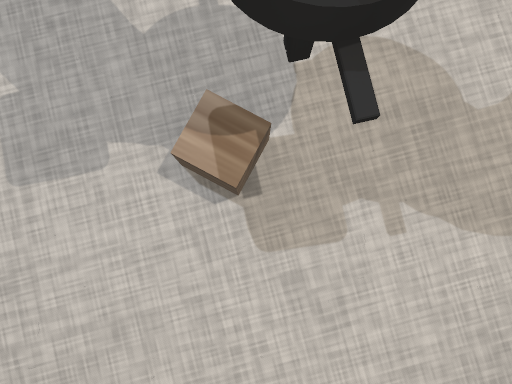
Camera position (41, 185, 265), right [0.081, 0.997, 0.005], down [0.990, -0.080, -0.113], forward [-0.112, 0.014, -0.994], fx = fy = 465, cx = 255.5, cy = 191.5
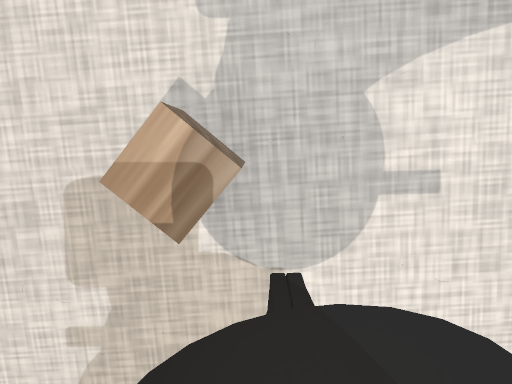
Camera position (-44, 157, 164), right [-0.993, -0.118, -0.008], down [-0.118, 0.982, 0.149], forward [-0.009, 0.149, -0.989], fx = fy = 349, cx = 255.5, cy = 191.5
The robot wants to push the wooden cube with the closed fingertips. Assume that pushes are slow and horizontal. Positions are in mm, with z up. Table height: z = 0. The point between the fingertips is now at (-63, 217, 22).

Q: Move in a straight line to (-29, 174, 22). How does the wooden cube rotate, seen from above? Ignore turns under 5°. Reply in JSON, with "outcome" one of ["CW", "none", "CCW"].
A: {"outcome": "CCW"}

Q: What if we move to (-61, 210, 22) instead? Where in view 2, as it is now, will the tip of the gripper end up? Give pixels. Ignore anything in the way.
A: (282, 269)

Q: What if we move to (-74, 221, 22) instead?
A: (308, 298)

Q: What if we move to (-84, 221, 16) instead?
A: (329, 294)

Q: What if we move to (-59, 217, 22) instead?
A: (275, 284)

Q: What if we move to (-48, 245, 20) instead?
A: (243, 338)
